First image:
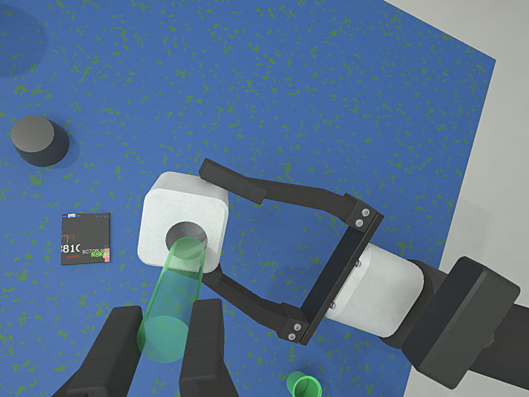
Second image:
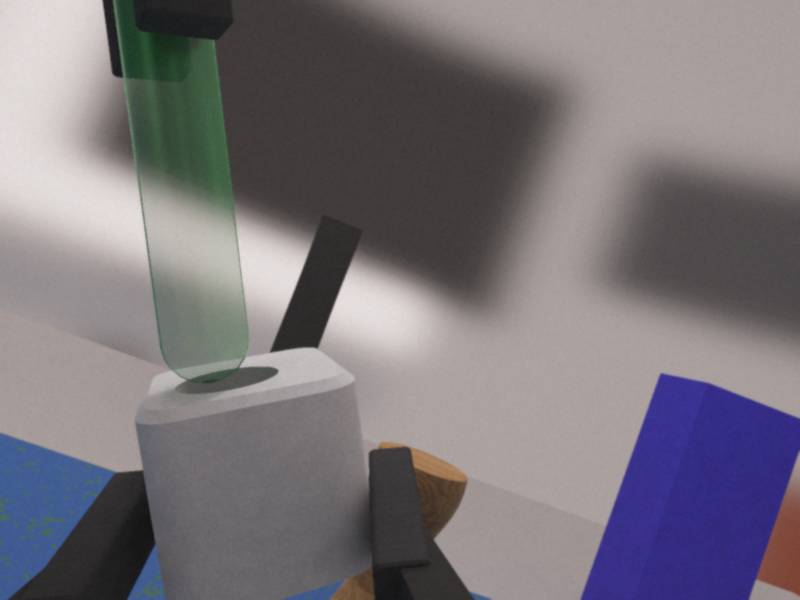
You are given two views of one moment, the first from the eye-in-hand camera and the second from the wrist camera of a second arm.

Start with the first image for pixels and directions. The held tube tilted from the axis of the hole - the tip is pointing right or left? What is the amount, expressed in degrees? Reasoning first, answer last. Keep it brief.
Tip at [189, 248]
50 mm back along its center line: [176, 295]
If it were straight, that would be at [178, 298]
The difference has a component of 2.5 px left
At about 2.49 px/mm, that's 2.5 / 2.49 = 1.0 mm
Its rear end leans asin(1.0 / 50) = 1° that way, so its tip points right
Answer: 1° right

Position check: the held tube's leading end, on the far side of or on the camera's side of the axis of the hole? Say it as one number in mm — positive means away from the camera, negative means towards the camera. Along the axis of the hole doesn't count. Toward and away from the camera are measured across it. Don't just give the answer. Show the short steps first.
The first image: tip at [189, 248], hole at [186, 240]
The second image: tip at [210, 381], hole at [228, 379]
Let g be the gap along the axis, d the offset away from the first image's camera, and s the offset to the right in the first image
s ≈ 2.3 mm
In the first image it looks 3.4 mm out along the axis: 0.4 g + 0.92 d - 0.01 s = 3.4
In the second image it looks 0.1 mm out along the axis: 0.98 g + 0.01 d - 0.2 s = 0.1
Solving: g = 0.5 mm, d = 3.5 mm
Answer: 3.5

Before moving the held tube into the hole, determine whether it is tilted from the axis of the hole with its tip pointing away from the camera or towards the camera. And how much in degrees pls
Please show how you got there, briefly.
If it were straight, the held tube would be seen about 24° from end-on
It's seen about 23° from end-on
Its rear end leans 24 - 23 = 1° towards the camera, so its tip points away from the camera
Answer: 1° away
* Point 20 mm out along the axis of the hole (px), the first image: [182, 257]
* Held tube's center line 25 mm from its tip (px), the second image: [196, 264]
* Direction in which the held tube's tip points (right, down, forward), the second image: [0.10, 0.99, 0.09]
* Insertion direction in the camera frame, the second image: [0.11, 0.99, 0.11]
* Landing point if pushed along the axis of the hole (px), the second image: [211, 384]
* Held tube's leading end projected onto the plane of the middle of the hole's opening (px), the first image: [189, 247]

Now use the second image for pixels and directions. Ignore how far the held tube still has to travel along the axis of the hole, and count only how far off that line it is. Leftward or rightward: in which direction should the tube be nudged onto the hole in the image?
Rightward

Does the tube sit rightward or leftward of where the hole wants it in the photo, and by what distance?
Leftward, 3.6 mm
